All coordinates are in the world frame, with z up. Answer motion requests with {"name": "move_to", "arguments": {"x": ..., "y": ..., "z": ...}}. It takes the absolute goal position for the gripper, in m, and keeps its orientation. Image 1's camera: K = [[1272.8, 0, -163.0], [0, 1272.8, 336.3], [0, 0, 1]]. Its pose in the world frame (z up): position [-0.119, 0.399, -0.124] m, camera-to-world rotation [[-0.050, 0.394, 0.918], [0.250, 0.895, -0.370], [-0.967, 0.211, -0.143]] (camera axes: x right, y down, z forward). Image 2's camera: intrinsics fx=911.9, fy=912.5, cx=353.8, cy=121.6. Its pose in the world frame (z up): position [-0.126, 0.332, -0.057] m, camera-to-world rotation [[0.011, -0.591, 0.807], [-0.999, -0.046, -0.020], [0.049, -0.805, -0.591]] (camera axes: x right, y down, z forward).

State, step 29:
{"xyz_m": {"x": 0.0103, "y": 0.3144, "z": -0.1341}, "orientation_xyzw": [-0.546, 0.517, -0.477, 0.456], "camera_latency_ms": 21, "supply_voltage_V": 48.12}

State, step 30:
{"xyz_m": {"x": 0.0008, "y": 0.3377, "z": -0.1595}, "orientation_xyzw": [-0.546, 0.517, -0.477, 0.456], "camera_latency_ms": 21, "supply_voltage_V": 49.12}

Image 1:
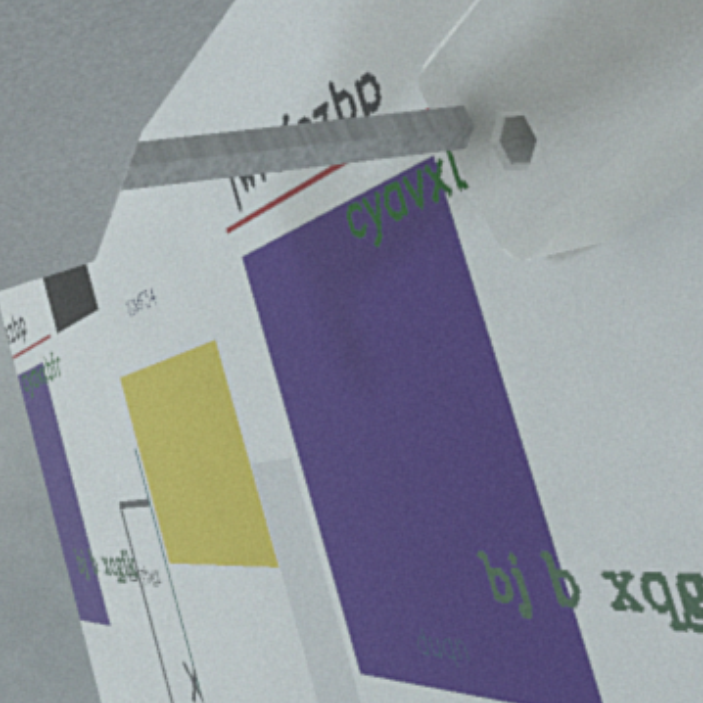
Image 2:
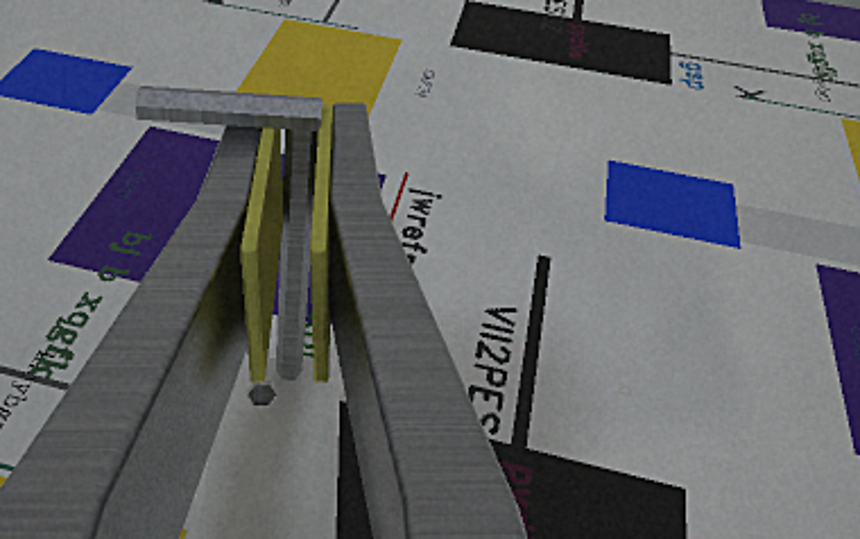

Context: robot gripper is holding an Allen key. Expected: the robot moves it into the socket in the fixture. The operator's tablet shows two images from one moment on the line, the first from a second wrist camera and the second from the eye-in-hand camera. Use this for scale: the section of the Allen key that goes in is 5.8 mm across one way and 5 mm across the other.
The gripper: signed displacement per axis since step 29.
{"x": -0.0095, "y": 0.0233, "z": -0.0254}
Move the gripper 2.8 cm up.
{"name": "move_to", "arguments": {"x": 0.0008, "y": 0.3377, "z": -0.1315}}
